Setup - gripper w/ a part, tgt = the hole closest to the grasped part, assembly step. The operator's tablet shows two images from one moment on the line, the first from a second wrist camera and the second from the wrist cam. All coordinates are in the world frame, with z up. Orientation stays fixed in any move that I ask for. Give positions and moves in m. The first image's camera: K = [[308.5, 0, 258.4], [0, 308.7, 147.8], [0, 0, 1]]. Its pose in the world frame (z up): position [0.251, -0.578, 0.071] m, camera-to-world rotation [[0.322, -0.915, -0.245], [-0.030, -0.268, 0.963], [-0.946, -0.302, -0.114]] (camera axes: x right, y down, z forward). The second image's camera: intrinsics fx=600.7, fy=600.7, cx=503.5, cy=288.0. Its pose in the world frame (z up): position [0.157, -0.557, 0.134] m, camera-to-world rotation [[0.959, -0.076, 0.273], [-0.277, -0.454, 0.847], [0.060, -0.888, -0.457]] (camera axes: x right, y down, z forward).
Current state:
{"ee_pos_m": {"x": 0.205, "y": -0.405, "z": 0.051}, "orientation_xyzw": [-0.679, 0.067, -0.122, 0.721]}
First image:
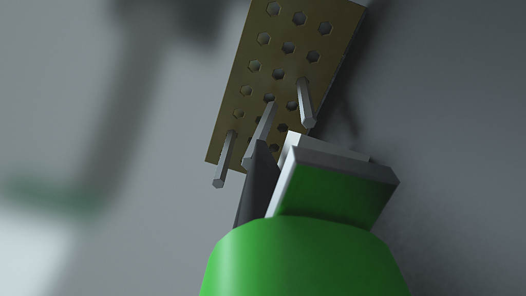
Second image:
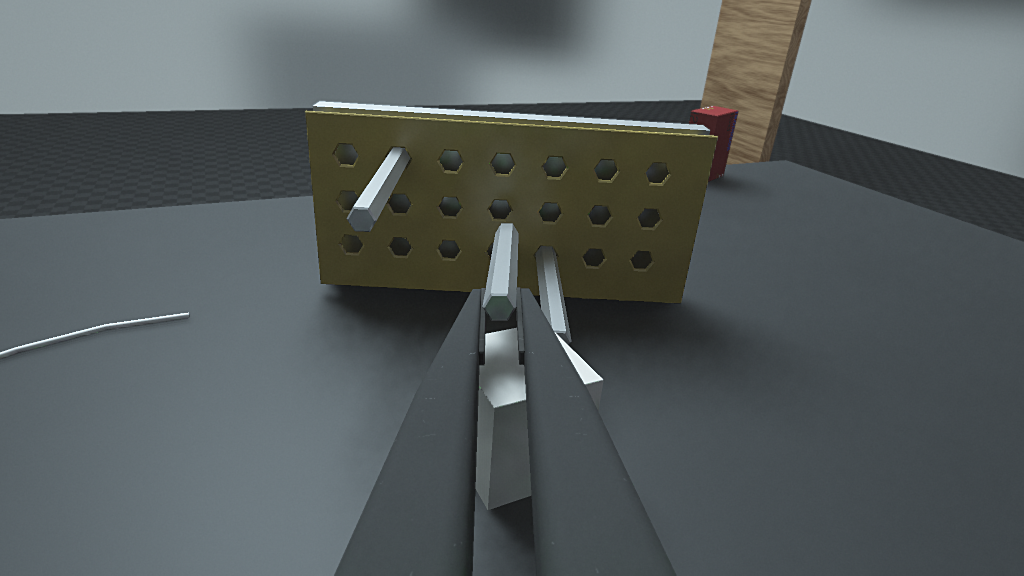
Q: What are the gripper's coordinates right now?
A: {"x": 0.205, "y": -0.405, "z": 0.051}
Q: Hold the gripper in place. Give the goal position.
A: {"x": 0.205, "y": -0.405, "z": 0.051}
